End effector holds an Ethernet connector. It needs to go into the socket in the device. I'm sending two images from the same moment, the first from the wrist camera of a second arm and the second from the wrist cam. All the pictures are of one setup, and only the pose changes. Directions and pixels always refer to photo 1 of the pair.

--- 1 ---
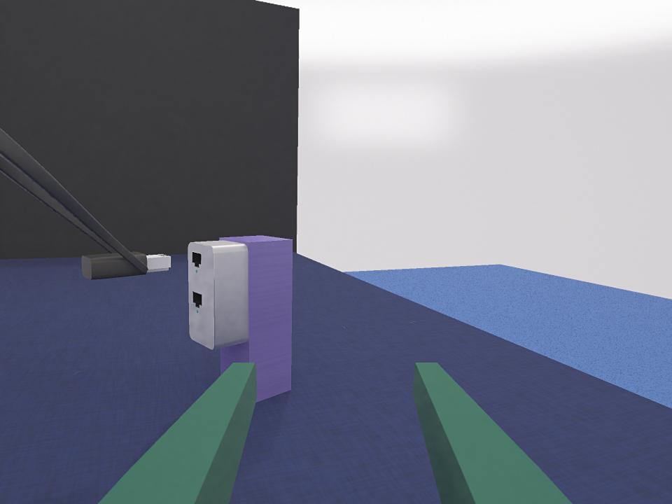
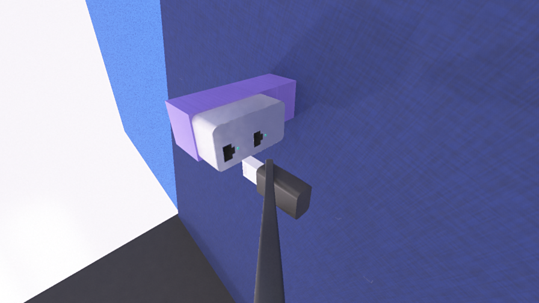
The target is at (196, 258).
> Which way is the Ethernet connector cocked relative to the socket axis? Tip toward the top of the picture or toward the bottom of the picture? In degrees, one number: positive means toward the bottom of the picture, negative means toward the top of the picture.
0
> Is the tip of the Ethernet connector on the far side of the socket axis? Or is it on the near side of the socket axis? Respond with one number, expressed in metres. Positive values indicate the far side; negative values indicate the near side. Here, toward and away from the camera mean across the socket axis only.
0.0000
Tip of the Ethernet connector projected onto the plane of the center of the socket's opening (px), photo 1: (196, 258)

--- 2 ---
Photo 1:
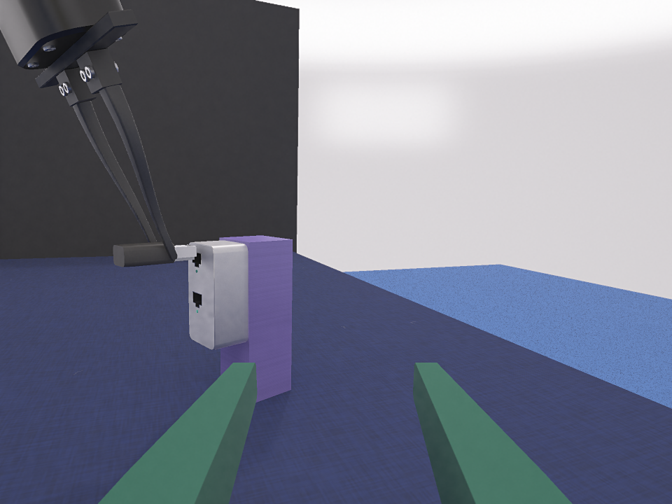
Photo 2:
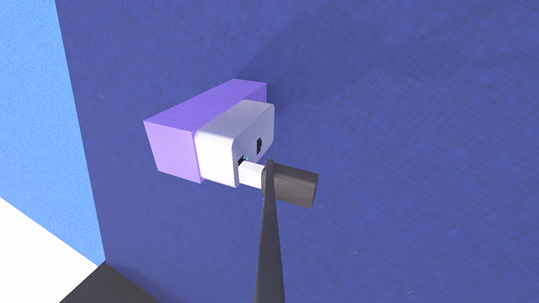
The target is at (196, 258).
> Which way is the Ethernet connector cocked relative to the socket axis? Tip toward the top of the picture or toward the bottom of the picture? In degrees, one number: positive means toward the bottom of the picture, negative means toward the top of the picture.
0
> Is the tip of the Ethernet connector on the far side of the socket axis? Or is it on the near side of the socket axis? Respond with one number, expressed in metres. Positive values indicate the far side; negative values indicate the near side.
-0.0007
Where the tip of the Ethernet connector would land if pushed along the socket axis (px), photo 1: (196, 250)

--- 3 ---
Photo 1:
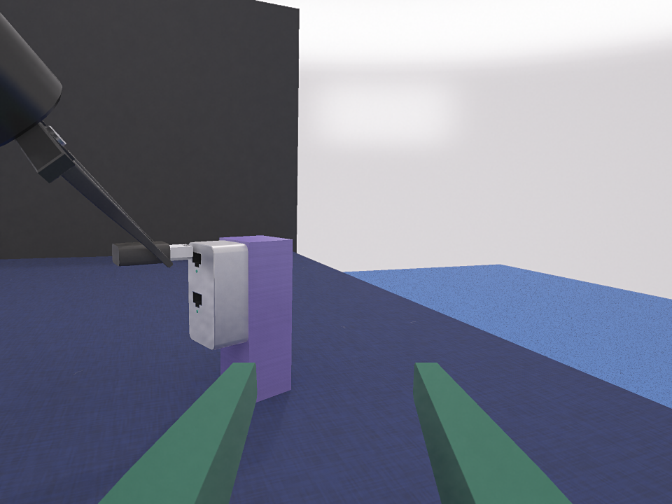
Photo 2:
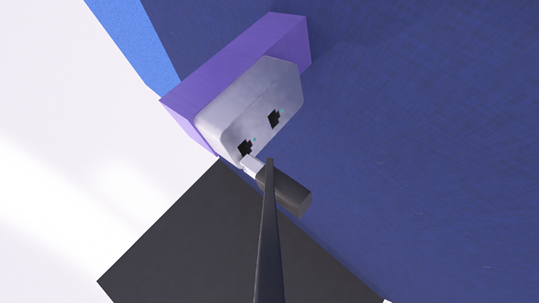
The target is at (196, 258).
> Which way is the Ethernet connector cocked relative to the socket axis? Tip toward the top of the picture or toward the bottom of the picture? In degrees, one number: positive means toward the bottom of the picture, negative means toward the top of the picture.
1
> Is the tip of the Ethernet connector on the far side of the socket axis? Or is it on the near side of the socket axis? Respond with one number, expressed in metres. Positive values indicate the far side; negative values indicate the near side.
0.0076
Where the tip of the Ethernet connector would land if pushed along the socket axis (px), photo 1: (190, 250)

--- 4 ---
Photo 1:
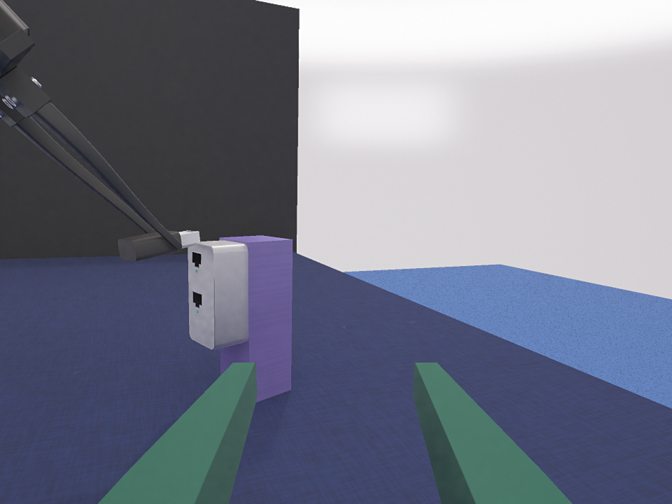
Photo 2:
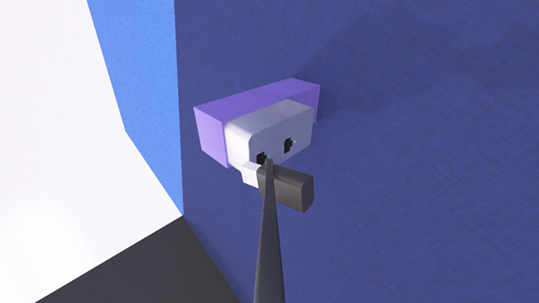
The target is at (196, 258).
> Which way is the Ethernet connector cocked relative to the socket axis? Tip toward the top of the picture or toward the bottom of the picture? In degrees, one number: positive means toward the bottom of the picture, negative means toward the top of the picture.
-8
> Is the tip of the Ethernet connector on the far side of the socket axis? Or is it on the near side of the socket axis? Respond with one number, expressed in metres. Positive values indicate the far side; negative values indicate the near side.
-0.0015
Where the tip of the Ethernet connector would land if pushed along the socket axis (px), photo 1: (196, 236)

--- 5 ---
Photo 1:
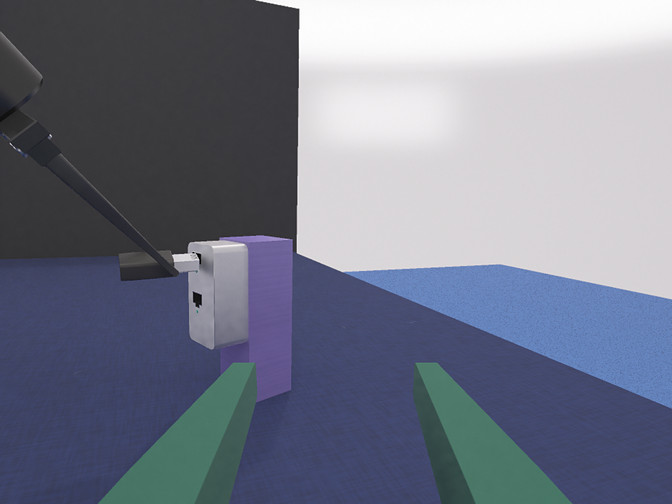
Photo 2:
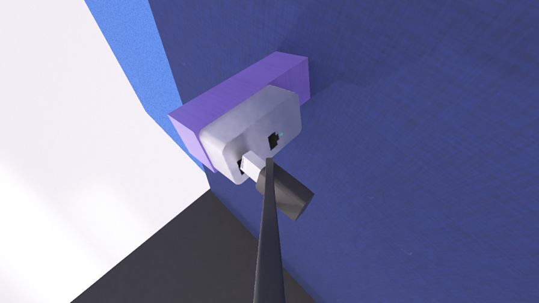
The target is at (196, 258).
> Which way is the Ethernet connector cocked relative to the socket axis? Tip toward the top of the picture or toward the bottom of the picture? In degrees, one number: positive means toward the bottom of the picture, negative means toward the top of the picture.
1
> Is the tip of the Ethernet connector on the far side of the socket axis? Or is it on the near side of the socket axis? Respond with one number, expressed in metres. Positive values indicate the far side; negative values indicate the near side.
-0.0049
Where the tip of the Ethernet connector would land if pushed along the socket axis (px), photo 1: (200, 261)

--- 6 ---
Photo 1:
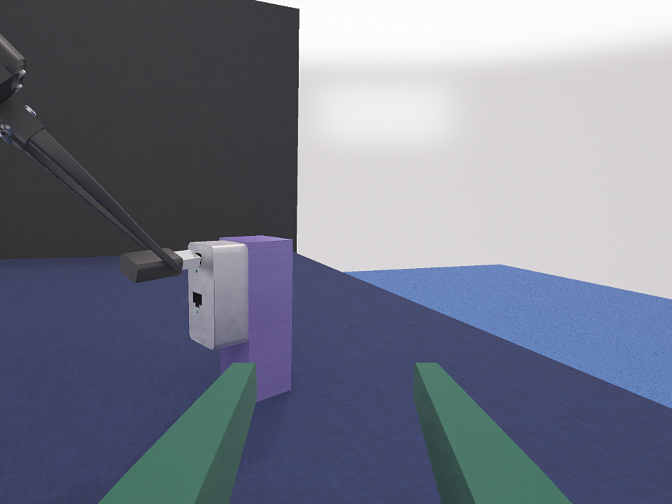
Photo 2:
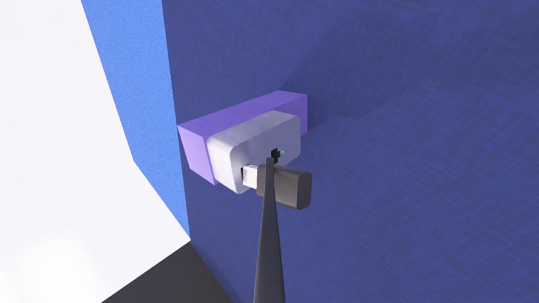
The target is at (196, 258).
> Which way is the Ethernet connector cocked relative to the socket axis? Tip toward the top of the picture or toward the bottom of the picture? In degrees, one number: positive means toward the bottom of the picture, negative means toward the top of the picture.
-3
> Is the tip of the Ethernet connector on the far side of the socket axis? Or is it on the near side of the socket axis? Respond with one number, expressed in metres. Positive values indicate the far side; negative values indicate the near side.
0.0000
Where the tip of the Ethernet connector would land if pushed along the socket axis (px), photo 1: (196, 258)
